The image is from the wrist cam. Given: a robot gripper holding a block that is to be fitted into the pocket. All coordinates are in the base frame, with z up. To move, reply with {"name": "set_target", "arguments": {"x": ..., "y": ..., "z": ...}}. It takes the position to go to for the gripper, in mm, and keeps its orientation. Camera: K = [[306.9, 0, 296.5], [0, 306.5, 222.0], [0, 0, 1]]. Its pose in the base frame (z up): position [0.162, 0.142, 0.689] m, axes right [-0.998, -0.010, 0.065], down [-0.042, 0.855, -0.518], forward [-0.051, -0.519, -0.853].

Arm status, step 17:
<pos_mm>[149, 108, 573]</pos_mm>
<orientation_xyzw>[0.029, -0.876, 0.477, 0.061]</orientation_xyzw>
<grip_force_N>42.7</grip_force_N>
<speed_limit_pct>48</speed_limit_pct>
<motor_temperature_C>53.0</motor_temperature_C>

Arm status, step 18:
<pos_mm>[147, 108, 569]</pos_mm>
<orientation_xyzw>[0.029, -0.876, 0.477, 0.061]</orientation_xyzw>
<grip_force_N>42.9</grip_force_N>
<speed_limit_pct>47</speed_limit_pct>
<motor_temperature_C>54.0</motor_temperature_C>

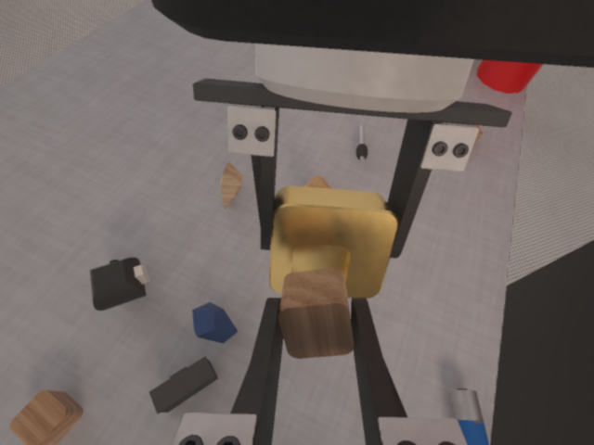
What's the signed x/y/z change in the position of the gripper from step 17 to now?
[-2, 0, -4]
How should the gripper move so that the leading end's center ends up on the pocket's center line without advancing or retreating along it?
{"name": "set_target", "arguments": {"x": 144, "y": 108, "z": 569}}
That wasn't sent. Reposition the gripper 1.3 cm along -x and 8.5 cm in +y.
{"name": "set_target", "arguments": {"x": 134, "y": 193, "z": 569}}
